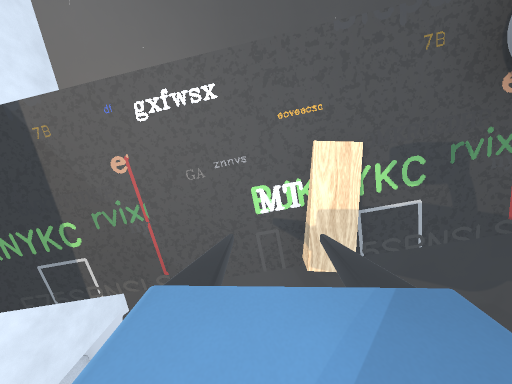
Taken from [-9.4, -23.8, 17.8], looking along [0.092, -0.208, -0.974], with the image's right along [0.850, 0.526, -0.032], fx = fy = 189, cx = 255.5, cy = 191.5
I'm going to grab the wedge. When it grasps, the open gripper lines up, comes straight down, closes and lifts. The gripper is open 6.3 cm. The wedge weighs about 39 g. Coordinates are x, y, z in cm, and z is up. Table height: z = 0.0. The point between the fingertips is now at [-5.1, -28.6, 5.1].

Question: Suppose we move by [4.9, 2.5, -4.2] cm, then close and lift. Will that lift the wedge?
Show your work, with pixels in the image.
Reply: Open fingertips: [297, 222] and [365, 222]
Their height above the table: 0.9 cm
Way in: clear.
The fingers overlap it by 0.7 cm from their tips.
Width at the pads: 4.2 cm
Once gripped, the pads press on it head-on.
Weight: about 39 g
Center of mass: [330, 221], 0.0 cm horizontally from the middle of where it's gripped
The pads can hold that.
Answer: Yes
